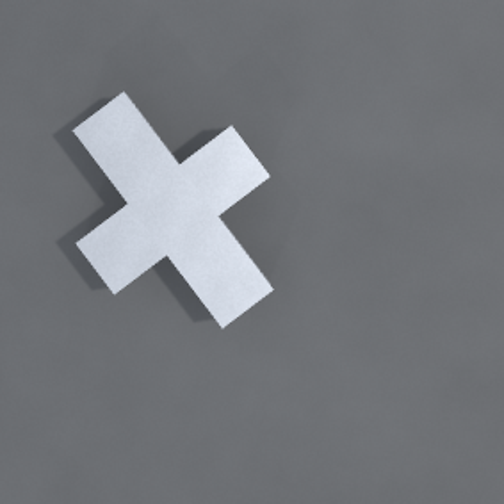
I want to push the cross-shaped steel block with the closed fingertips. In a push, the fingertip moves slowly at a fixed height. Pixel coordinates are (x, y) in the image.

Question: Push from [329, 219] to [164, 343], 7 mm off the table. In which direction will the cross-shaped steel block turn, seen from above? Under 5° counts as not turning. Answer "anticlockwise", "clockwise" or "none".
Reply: clockwise
